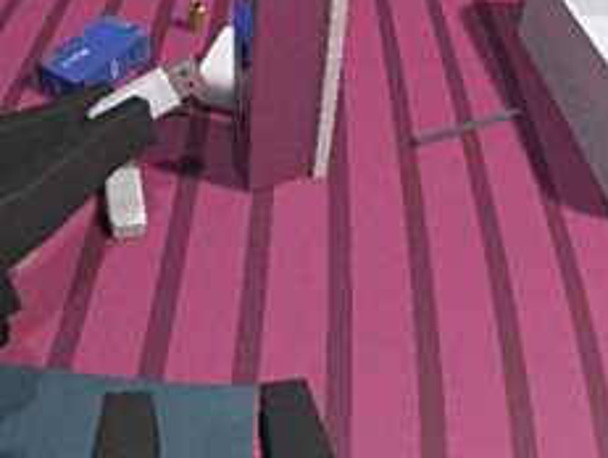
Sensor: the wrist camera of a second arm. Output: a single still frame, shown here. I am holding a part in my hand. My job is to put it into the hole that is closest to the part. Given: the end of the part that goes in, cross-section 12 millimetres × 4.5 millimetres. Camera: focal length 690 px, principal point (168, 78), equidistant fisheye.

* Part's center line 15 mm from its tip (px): (163, 89)
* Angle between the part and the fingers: 30 deg
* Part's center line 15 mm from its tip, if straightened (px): (160, 78)

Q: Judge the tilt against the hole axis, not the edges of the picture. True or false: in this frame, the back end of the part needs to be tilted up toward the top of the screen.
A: True

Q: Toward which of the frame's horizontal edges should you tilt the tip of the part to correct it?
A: Toward the bottom edge
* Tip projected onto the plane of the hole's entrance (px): (244, 58)

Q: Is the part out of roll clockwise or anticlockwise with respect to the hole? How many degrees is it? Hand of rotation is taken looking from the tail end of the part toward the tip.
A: Unclear from this view: probably between 0 deg and 38 deg anticlockwise. A closer look or another angle would help.
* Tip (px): (199, 69)

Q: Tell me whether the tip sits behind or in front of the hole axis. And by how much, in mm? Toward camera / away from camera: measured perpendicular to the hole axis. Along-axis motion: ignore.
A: Can't tell exactly from this view: probably between 4 mm in front and 9 mm behind. I'd look again from closer, or from another side.
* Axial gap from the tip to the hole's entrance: 18 mm

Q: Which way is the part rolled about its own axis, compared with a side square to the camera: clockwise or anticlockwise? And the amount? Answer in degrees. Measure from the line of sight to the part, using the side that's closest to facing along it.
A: Hard to tell from this view: somewhere between 49 deg clockwise and 11 deg clockwise. I'd look again from closer, or from another side.

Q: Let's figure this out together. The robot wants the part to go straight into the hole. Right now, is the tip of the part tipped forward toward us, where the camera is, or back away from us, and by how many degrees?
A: Forward toward us, 13 degrees.
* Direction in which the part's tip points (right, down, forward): [0.87, -0.49, 0.00]
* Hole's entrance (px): (244, 56)
